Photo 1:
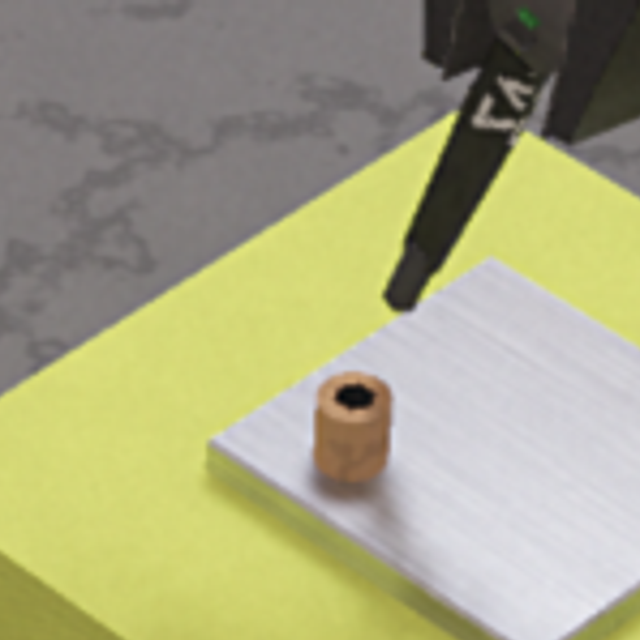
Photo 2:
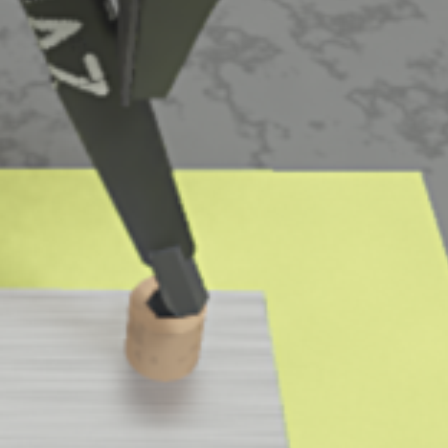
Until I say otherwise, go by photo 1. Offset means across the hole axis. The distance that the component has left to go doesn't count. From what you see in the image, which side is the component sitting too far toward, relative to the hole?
The right
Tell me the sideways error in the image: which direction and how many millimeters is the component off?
Right, 4.6 mm
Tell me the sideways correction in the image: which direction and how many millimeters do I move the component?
Left, 4.6 mm
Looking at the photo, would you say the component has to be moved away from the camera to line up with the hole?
No
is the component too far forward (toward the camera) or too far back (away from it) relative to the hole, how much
too far back, 7.0 mm
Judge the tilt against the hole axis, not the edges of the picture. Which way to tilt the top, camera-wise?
Away from the camera.
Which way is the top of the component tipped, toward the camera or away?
toward
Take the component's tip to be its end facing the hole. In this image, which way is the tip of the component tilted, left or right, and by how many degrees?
Left, 15 degrees
